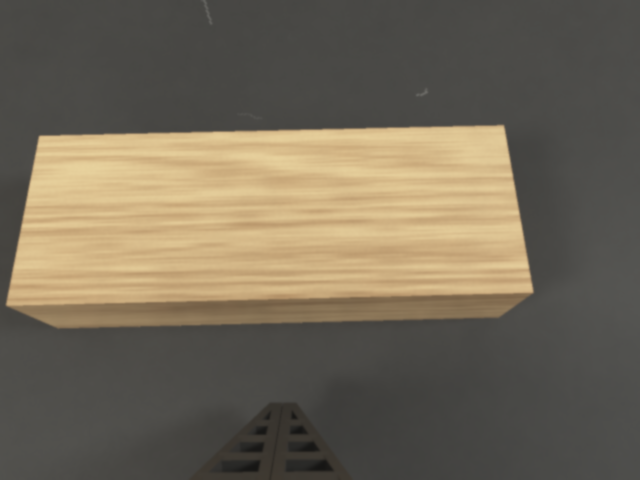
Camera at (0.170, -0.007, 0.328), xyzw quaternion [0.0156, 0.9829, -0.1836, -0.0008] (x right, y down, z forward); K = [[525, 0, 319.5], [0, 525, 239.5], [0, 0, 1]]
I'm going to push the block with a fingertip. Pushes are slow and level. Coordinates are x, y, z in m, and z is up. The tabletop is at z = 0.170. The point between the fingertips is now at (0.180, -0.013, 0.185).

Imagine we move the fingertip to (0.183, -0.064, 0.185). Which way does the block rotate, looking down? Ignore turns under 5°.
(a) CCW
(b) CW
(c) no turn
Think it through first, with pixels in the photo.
The push goes from (283, 416) to (271, 234).
In the photo, it goes mostly up.
The center of mass is at (275, 229).
The push's line passes through the center of mass.
Pushing up, through the center of mass, slides it with almost no turn.
Answer: c
